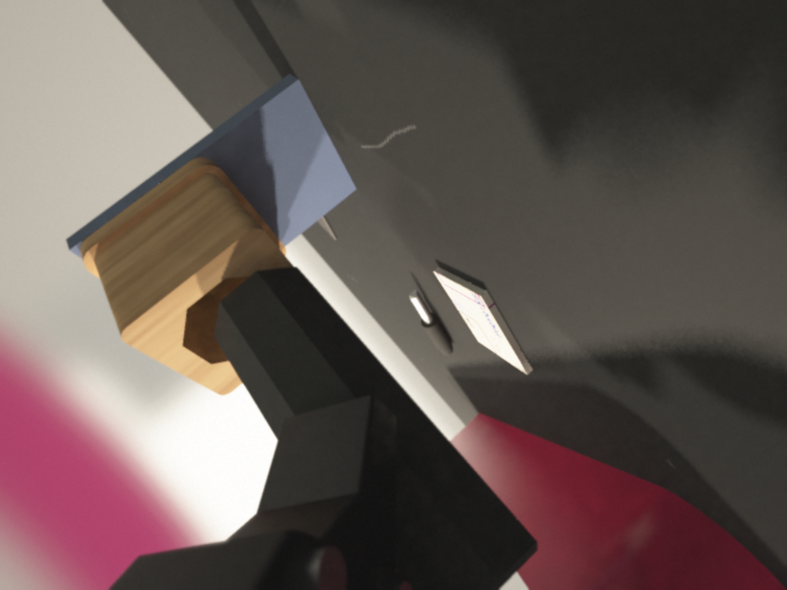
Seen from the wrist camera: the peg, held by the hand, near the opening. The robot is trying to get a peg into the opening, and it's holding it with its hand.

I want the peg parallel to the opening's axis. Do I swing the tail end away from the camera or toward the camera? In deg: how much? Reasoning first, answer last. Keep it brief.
Tip at (265, 308)
50 mm back along its center line: (394, 482)
If it were straight, that would be at (387, 478)
The difference has a component of 8.1 px away from the camera
At about 2.09 px/mm, that's 8.1 / 2.09 = 3.9 mm
Its tail end leans asin(3.9 / 50) = 4° that way, so its tip points toward the camera
Answer: Toward, 4 degrees
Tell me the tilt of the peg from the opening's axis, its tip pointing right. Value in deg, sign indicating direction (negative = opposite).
-1
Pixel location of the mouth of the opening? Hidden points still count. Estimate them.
(239, 320)
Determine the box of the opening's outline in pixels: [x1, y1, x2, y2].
[183, 275, 289, 363]
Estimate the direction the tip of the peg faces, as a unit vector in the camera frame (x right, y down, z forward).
[-0.60, -0.60, 0.53]
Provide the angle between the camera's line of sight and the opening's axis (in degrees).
44 degrees
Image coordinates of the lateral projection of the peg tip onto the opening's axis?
(241, 323)
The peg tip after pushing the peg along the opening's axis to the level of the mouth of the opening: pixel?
(264, 305)
